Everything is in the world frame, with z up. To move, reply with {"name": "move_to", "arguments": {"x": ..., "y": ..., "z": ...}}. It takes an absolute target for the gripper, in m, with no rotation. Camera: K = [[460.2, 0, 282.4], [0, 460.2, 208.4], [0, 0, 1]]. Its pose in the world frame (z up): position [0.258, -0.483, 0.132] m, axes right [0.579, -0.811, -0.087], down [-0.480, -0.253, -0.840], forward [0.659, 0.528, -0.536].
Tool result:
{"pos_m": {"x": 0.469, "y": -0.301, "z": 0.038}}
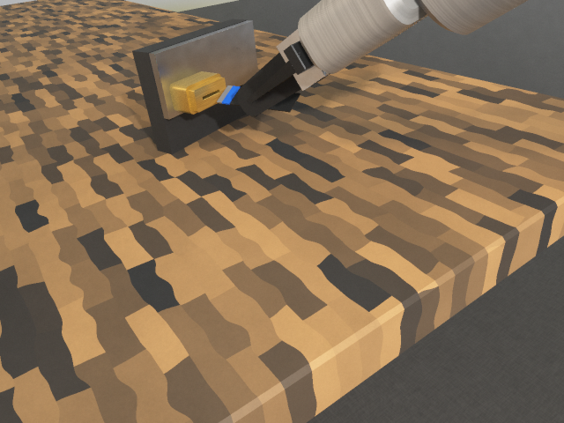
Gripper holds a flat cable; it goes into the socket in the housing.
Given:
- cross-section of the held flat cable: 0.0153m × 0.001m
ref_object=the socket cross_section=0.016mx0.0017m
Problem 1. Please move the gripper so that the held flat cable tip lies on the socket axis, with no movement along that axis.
{"name": "move_to", "arguments": {"x": 0.467, "y": -0.301, "z": 0.037}}

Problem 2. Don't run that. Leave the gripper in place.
{"name": "move_to", "arguments": {"x": 0.469, "y": -0.301, "z": 0.038}}
